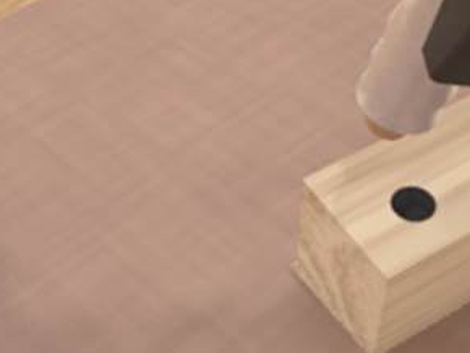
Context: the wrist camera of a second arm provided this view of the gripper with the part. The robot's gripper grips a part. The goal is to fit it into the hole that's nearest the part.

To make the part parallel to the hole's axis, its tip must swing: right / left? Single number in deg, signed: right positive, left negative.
14.0
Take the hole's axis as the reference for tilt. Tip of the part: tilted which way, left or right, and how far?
14.0° to the left
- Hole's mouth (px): (413, 203)
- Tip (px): (385, 123)
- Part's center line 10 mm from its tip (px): (406, 86)
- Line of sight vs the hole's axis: 38.8 degrees
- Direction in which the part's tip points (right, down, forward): [-0.24, 0.60, 0.76]
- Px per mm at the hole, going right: 5.1
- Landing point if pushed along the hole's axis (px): (372, 209)
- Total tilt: 14.0 degrees
